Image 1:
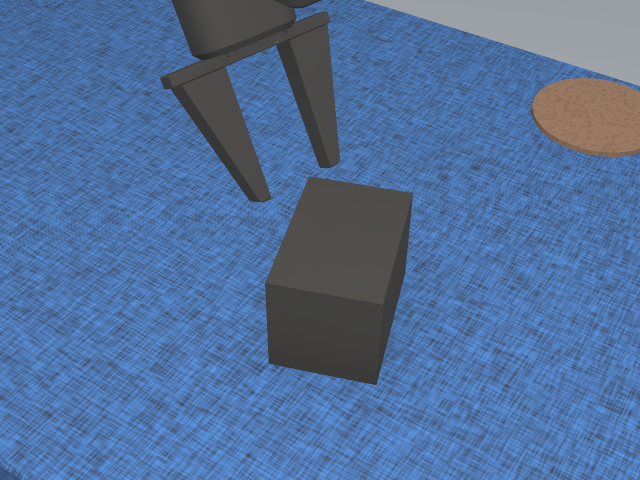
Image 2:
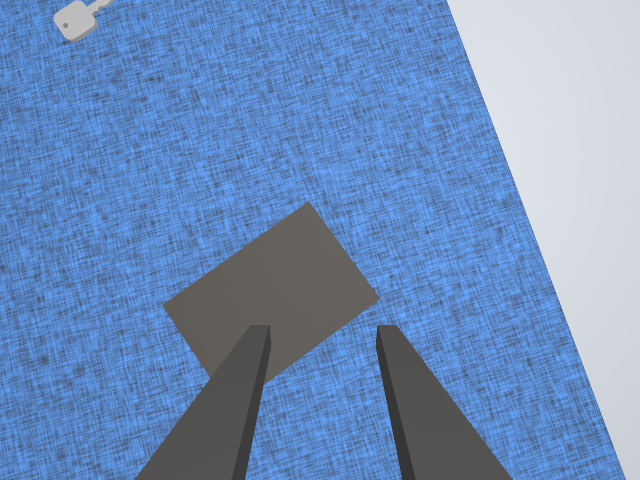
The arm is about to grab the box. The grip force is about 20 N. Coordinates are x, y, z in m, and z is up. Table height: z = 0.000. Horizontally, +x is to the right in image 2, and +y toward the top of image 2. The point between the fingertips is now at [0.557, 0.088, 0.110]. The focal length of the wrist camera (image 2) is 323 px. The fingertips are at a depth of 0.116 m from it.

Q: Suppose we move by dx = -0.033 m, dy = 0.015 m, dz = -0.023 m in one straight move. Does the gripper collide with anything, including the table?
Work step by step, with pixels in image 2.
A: Path of the gripper's tip: [323, 334] to [246, 289]
Height above the table: 0.110 m to 0.087 m
Nothing is in the way.
Answer: No.

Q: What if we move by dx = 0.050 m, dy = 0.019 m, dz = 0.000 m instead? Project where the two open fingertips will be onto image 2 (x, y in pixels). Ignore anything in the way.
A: [407, 282] and [513, 282]

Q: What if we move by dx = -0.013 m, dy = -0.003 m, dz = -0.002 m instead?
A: [236, 341] and [340, 342]

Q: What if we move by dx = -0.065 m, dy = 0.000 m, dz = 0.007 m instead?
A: [77, 338] and [188, 338]
